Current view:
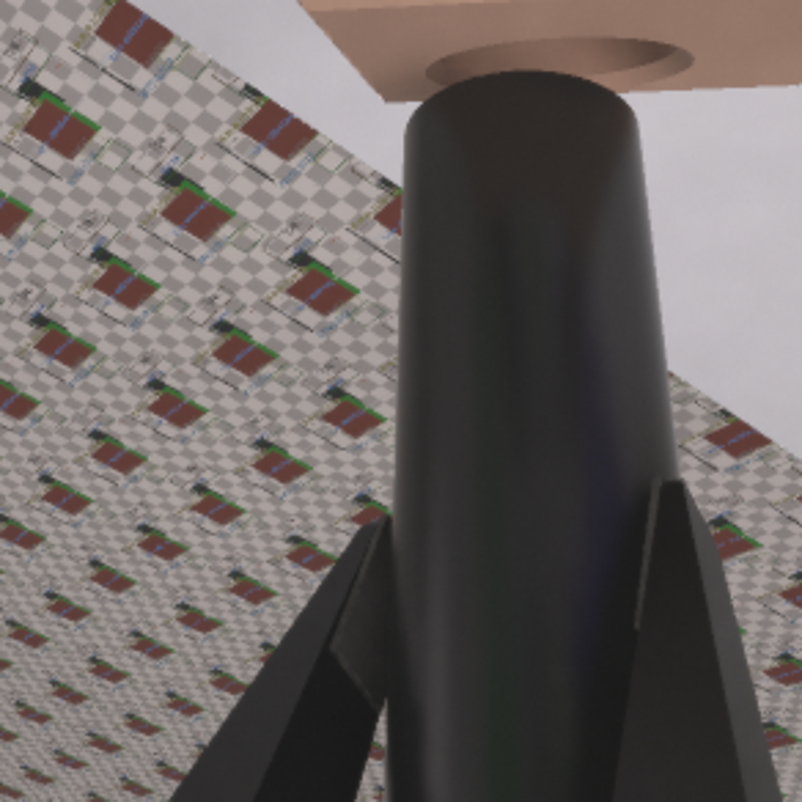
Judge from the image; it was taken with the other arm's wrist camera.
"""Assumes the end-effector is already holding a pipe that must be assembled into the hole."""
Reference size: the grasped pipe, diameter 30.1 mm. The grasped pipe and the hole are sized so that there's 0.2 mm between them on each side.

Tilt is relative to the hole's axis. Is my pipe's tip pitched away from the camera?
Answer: Yes.
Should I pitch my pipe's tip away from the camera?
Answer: No.
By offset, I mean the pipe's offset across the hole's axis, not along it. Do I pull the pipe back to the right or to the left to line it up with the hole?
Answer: right
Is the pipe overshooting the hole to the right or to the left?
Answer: left
